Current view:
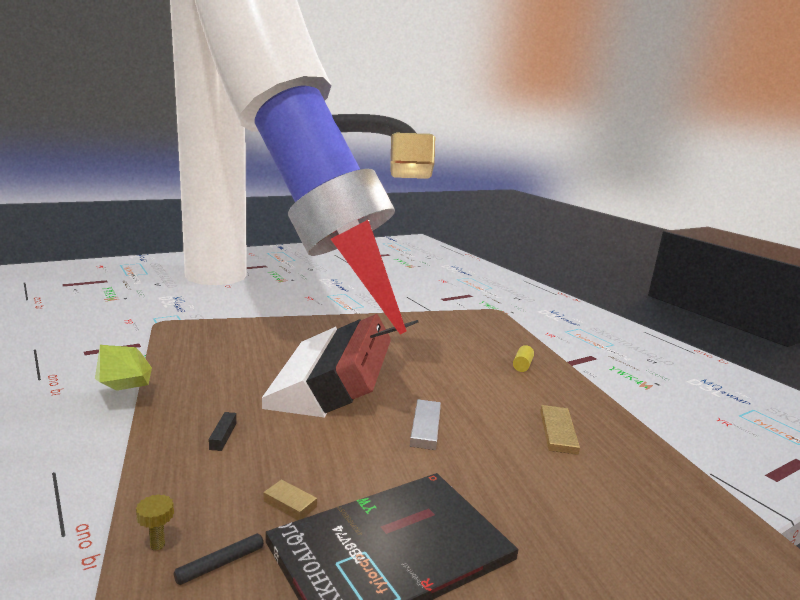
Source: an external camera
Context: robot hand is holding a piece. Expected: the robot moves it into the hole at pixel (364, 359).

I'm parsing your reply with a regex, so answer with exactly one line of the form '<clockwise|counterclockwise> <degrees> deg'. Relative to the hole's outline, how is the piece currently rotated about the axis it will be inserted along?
clockwise 16 deg

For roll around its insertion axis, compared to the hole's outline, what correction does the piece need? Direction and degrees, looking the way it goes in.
Counterclockwise 16°

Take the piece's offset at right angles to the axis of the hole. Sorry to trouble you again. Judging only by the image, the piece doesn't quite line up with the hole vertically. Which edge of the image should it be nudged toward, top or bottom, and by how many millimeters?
Bottom, 14.9 mm

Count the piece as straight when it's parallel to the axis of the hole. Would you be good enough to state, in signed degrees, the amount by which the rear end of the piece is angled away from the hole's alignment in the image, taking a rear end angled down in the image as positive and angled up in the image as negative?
+6°

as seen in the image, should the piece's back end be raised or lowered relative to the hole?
it should be raised.

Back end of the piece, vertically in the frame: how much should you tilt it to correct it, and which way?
6°, up

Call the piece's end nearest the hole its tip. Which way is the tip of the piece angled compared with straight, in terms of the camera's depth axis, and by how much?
Away from the camera, 20°

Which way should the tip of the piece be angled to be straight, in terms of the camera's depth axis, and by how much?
Toward the camera, 20°

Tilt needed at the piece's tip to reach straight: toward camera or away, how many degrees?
Toward, 20°
